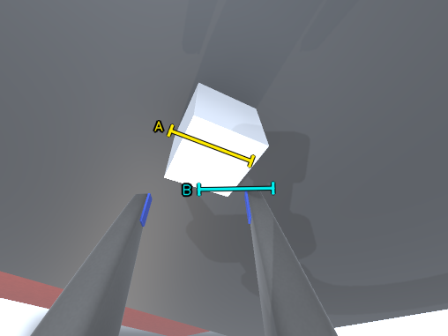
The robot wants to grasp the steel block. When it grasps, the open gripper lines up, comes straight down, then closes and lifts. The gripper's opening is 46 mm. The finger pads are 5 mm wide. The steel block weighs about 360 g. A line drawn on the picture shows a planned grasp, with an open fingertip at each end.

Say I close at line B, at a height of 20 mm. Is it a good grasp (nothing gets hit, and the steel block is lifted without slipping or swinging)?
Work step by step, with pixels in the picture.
Open fingertips: [198, 189] and [273, 188]
Way in: clear.
Between the pads: nothing. They close 8 mm to the side of it.
Answer: No.
